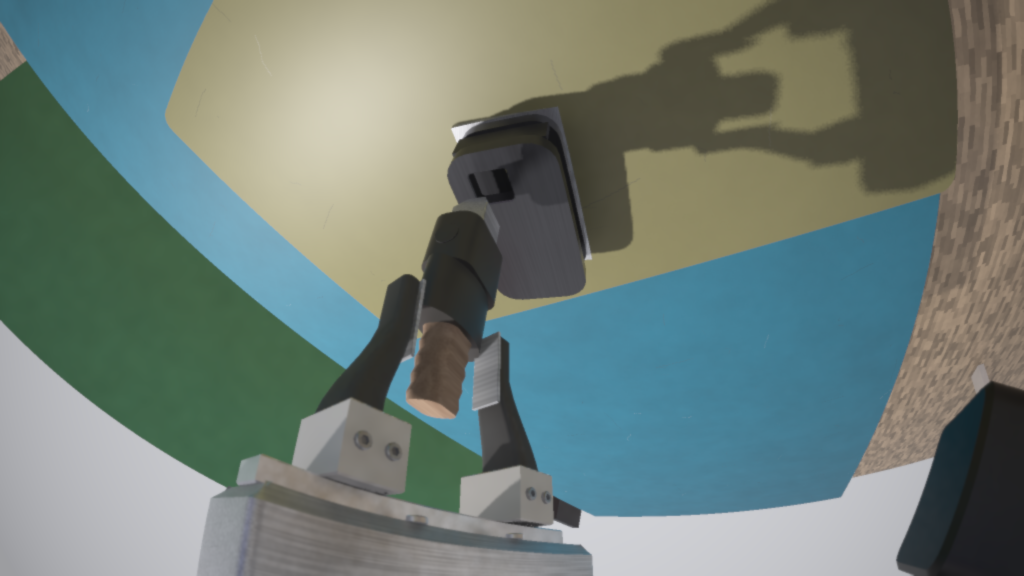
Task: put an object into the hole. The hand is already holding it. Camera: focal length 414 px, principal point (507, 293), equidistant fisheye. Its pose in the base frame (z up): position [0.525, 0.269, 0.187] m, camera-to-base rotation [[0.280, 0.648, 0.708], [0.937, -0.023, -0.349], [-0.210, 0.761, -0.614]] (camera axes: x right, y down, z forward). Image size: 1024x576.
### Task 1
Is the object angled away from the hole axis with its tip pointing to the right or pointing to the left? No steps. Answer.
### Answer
Left
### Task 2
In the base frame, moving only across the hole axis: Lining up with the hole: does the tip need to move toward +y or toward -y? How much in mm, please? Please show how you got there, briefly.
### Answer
Move to the right ≈ 2.7 mm, along [0.53, 0.85, -0.06]
Move away from the viewer ≈ -3.4 mm, along [0.85, -0.53, 0.04]
y: 2.7 × 0.85 + -3.4 × -0.53 = 4.1 mm
=> 4.1 mm +y
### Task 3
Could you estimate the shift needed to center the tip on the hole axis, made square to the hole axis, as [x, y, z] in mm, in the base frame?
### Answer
[-1.5, 4.1, -0.3]
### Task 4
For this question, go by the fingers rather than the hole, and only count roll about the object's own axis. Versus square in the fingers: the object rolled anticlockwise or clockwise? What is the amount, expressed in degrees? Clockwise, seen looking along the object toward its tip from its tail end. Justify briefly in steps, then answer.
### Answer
Across its tip, its midline runs from (471, 206) to (488, 203)
Square in the fingers, that would run from (472, 208) to (486, 201)
So it's rolled about 21° clockwise
=> 21 degrees clockwise
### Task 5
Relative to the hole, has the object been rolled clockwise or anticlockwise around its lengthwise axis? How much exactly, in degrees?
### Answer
1 degree anticlockwise
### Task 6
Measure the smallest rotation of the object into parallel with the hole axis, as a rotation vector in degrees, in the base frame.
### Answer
[-1, -6, 0]
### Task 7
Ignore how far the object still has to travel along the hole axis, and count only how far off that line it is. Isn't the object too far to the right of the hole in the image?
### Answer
No
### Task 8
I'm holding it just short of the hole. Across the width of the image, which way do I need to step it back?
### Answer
To the right.
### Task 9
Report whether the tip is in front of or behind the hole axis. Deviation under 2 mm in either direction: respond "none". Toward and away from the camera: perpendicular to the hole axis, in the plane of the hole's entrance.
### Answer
Behind
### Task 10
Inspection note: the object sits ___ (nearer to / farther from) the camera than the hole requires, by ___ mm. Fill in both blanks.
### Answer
Farther from, 3.4 mm
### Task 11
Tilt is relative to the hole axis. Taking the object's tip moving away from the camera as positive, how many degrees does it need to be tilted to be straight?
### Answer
6°
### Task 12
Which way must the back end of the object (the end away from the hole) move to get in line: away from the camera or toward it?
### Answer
Toward it
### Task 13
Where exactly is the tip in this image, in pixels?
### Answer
(479, 204)
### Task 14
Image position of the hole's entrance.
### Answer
(491, 187)
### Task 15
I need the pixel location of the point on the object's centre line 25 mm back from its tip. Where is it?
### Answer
(468, 249)
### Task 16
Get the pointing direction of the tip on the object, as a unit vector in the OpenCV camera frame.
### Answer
[0.13, -0.82, 0.55]
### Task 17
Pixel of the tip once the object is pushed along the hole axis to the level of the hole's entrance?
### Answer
(483, 191)
